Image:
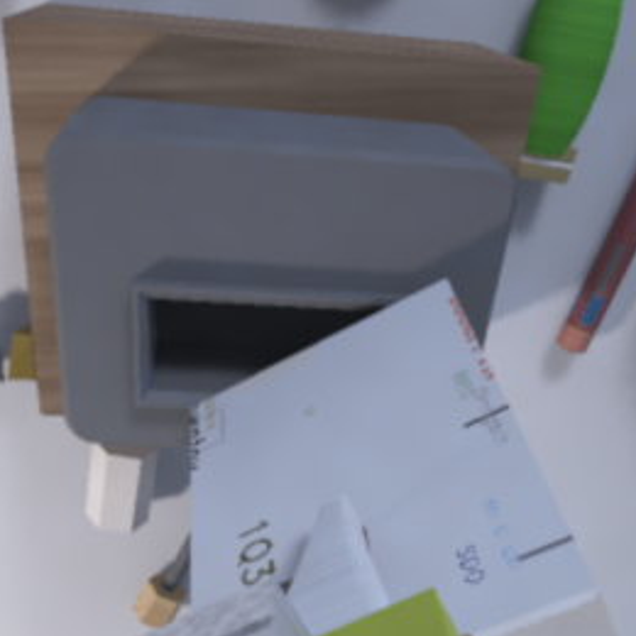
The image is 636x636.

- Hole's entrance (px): [294, 356]
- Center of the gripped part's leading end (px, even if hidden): [330, 375]
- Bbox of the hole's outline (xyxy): [147, 300, 444, 406]
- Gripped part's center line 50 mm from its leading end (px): [362, 516]
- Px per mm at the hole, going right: 4.4
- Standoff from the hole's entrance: 2.9 mm
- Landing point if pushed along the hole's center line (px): [329, 370]
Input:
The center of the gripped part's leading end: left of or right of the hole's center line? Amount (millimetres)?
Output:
Right, 6.9 mm
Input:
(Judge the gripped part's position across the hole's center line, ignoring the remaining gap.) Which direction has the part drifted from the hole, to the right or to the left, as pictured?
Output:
It has drifted to the right.
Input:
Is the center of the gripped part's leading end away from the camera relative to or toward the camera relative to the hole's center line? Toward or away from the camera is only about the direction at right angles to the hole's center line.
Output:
Away
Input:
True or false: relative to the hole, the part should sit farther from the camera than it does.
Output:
False
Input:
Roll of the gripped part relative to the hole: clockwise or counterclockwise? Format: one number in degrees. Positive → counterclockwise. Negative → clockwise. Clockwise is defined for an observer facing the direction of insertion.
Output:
32.9
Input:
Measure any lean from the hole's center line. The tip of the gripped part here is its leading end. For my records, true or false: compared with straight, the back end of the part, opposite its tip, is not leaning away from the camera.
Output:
False
